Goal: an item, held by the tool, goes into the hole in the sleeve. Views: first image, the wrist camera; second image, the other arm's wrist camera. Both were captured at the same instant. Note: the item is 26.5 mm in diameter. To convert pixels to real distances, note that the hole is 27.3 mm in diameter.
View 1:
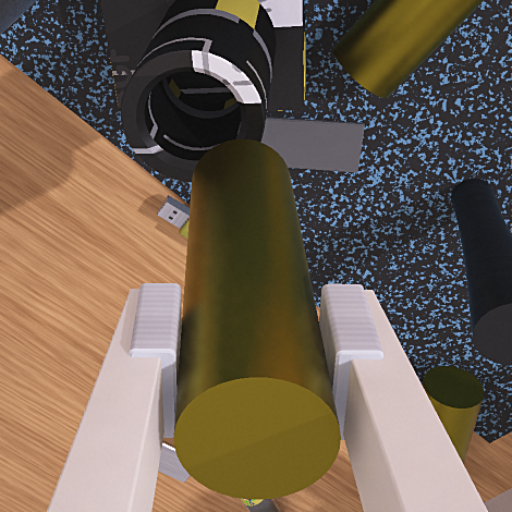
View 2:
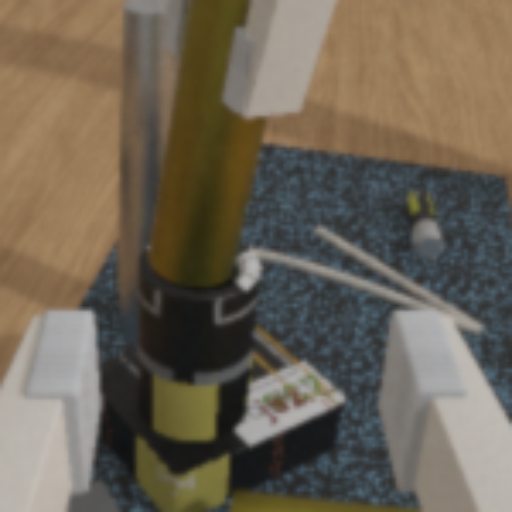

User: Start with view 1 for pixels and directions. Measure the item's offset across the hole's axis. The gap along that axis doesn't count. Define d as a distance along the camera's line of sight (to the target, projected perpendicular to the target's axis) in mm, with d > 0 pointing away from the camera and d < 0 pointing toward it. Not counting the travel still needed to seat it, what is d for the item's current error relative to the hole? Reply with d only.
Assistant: 8.0
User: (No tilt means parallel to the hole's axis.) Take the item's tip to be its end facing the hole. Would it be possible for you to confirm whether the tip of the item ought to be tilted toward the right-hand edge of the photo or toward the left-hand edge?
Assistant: It ought to be tilted toward the right-hand edge.
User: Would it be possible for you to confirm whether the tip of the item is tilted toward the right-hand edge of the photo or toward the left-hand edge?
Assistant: It is tilted toward the left-hand edge.
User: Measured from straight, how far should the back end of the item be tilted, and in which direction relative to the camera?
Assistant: 6°, away from the camera
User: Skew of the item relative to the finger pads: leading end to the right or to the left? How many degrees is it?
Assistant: 0°
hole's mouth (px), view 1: [191, 120]
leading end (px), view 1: [241, 184]
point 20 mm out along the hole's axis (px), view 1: [180, 154]
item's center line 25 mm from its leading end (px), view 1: [243, 231]
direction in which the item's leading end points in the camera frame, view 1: [0.04, -0.48, 0.88]
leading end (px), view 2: [191, 259]
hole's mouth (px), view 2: [199, 264]
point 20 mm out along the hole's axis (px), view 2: [201, 211]
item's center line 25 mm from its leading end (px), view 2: [204, 191]
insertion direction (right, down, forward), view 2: [-0.01, 0.86, 0.52]
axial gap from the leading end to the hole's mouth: 13.8 mm
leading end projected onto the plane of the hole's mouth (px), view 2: [190, 297]
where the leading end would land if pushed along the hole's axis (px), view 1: [245, 160]
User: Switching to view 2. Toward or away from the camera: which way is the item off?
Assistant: Toward the camera
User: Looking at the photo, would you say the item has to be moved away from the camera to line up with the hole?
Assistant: Yes
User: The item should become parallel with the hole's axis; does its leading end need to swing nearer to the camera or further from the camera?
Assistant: nearer
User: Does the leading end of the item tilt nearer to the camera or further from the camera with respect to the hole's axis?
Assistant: further
